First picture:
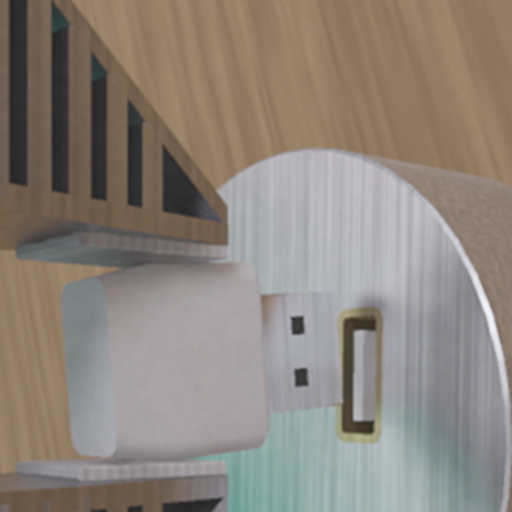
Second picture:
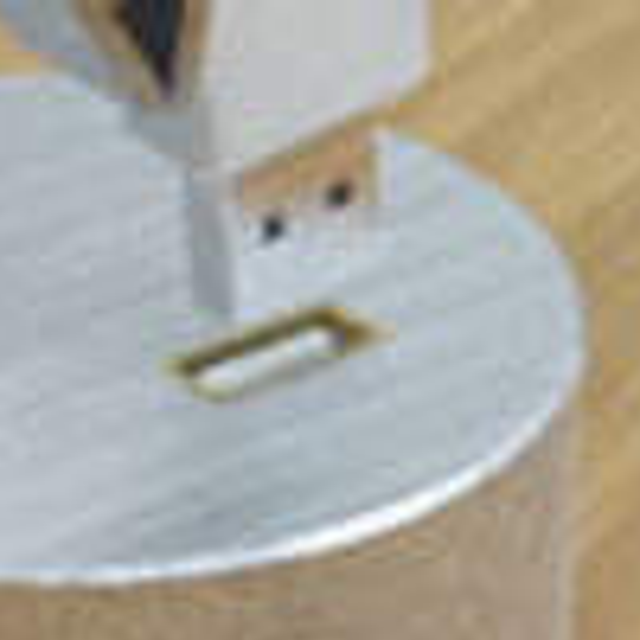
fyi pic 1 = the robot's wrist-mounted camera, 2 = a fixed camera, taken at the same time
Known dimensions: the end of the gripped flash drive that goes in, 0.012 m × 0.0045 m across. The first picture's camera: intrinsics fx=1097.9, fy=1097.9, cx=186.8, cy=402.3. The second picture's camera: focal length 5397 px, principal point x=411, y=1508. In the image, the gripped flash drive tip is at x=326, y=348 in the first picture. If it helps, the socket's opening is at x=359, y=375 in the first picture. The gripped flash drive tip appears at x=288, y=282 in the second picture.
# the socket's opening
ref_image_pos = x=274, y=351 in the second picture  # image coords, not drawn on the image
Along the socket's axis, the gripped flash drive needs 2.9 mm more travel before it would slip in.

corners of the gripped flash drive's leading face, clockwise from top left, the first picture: x=308, y=294, x=336, y=290, x=344, y=405, x=315, y=405
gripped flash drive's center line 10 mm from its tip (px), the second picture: x=277, y=134
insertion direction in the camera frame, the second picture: [-0.02, 0.77, 0.64]
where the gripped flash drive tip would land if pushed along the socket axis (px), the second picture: x=288, y=326
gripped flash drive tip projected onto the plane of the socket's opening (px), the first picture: x=346, y=349

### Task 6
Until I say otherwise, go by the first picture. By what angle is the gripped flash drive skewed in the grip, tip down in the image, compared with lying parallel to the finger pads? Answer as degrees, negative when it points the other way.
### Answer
-5.1

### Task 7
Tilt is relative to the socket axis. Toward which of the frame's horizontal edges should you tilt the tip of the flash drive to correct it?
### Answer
Toward the bottom edge

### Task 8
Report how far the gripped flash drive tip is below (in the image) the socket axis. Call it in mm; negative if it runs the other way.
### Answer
-3

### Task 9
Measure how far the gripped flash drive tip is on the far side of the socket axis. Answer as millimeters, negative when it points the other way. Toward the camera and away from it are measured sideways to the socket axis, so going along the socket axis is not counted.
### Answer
2

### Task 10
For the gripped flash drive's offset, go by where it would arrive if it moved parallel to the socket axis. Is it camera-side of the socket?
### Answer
No.

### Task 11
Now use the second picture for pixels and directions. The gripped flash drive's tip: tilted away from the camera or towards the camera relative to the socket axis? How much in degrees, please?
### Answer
3.6 degrees away

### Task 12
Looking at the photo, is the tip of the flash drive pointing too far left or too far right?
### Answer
It's pointing too far right.
